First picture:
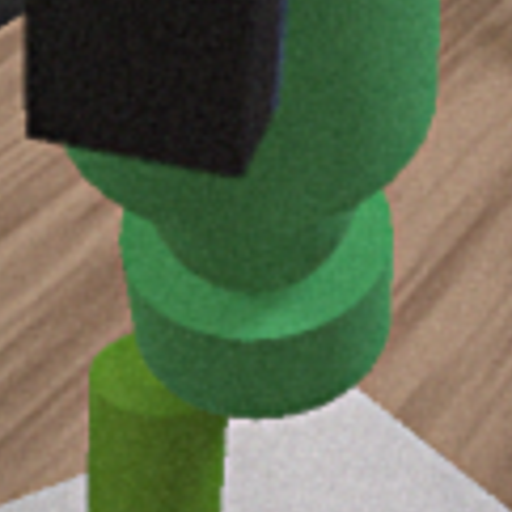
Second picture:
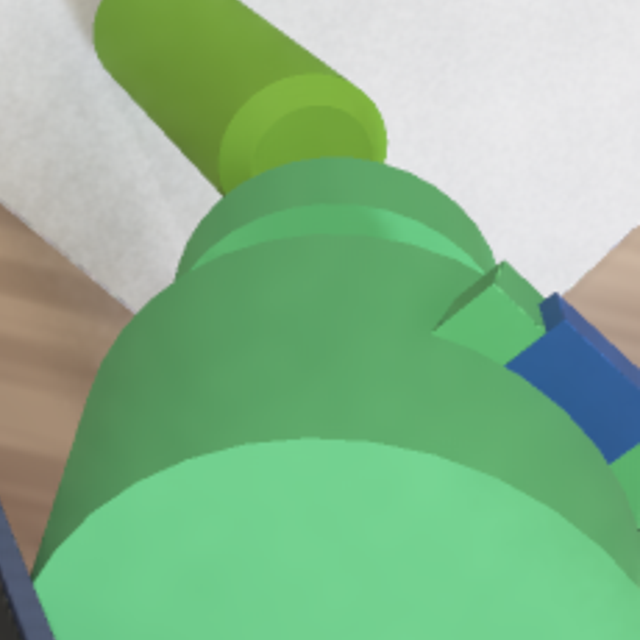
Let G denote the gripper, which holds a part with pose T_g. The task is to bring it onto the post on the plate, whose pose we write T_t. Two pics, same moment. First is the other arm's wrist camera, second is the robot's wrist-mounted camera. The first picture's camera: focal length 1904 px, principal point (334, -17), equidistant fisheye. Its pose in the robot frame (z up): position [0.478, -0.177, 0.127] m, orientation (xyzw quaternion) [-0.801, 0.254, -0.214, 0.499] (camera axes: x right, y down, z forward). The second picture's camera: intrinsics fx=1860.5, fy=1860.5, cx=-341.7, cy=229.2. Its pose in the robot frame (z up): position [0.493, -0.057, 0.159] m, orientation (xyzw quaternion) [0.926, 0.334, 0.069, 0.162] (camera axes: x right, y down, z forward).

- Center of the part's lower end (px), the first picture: (262, 313)
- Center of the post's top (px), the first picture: (161, 356)
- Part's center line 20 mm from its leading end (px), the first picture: (251, 174)
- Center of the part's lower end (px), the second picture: (333, 306)
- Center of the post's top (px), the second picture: (311, 163)
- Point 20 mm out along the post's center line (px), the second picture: (412, 253)
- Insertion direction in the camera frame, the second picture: [-0.02, -0.35, 0.94]
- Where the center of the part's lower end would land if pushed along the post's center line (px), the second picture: (302, 273)
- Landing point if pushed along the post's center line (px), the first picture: (257, 373)

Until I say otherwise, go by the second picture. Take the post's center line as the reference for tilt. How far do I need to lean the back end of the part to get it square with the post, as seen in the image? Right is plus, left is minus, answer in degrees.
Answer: 20°

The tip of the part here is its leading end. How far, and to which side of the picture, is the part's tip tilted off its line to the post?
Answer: 20° to the right

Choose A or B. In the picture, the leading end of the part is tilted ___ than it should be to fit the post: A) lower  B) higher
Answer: A

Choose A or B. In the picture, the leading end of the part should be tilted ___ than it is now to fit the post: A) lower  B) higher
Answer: B

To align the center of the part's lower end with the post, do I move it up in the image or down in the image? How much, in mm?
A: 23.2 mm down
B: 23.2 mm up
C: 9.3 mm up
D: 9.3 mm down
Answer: C

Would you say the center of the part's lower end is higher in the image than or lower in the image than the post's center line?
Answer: Lower

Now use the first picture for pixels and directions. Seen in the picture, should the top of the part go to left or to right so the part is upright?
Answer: right
